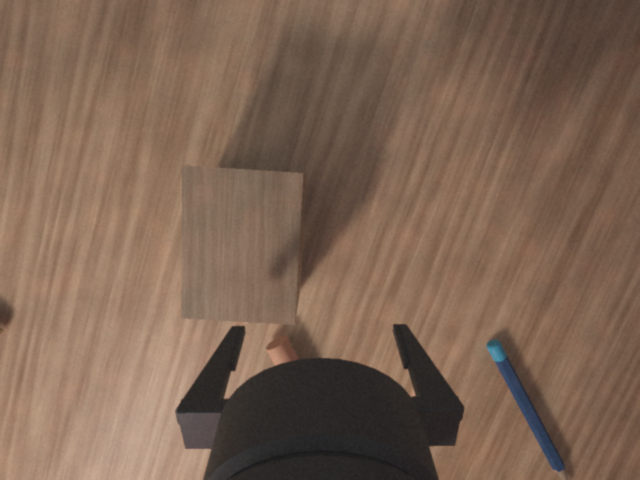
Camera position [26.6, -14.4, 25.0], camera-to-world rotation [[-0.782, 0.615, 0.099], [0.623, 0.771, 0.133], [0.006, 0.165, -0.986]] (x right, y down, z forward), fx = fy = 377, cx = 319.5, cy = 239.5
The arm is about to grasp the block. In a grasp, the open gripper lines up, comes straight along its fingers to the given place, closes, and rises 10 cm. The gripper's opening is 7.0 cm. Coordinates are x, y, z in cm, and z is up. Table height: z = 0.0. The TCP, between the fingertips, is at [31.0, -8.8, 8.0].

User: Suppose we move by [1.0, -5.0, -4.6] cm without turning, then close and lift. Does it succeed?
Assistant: Yes.

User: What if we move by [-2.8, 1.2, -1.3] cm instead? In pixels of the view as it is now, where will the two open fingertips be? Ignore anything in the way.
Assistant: [306, 303] and [445, 302]

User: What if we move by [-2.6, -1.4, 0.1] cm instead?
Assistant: [268, 274] and [420, 272]
